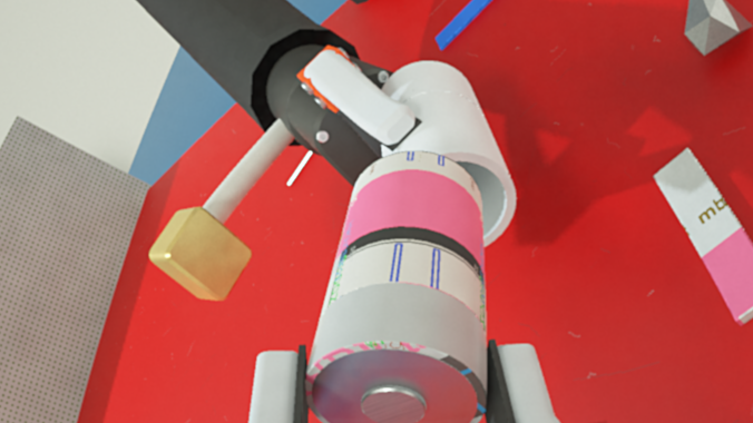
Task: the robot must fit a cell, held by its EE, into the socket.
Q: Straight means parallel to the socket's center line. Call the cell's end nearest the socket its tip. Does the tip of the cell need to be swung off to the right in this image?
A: No.

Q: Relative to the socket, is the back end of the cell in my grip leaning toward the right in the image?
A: No
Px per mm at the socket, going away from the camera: 2.6
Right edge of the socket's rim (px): x=506, y=195
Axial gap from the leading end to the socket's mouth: 27.9 mm
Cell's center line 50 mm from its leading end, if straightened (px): x=442, y=357
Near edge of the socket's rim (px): x=444, y=162
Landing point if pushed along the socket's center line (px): x=406, y=150

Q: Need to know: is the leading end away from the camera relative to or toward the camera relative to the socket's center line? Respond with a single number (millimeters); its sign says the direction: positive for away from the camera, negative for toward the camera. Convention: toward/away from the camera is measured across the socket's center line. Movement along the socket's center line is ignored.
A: -24.0

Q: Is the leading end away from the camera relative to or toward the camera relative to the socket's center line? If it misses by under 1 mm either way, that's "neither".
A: Toward

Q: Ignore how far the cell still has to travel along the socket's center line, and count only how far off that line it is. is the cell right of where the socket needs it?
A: no

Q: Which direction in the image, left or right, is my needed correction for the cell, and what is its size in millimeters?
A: Right, 9.9 mm
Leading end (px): x=416, y=206
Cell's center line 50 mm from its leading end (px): x=399, y=357
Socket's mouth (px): x=453, y=207
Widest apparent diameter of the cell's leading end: 129 px
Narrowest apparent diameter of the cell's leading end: 105 px
